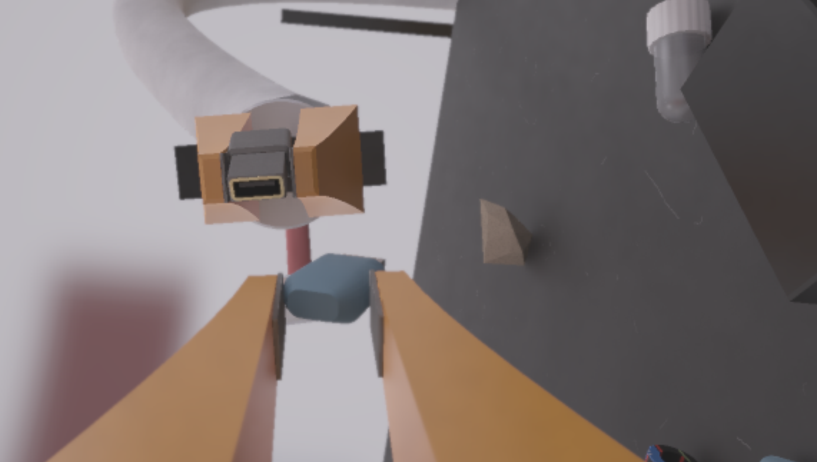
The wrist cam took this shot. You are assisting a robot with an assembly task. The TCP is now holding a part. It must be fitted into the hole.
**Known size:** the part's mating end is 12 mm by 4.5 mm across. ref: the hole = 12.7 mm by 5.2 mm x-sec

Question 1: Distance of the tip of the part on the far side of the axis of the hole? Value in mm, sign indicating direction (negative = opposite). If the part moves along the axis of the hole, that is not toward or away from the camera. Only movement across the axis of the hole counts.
16.8

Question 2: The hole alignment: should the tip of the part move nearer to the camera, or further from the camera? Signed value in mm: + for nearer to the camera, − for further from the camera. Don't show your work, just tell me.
16.8

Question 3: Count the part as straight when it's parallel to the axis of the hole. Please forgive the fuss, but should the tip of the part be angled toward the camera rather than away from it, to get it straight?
Yes

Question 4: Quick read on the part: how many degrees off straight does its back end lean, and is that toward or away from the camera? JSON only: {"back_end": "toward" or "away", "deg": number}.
{"back_end": "toward", "deg": 25}

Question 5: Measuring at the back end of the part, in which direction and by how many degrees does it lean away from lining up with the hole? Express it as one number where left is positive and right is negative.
+21°

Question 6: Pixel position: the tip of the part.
(363, 264)

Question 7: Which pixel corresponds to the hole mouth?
(256, 188)

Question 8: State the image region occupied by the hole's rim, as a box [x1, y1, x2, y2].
[232, 178, 281, 198]

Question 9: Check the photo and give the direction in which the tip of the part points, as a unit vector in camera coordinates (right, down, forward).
[0.35, -0.15, 0.92]

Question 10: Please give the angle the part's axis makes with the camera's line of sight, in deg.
20

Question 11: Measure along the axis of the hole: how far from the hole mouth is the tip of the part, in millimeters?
12.6 mm

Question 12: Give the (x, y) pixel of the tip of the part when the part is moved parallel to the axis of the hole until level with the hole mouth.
(359, 237)
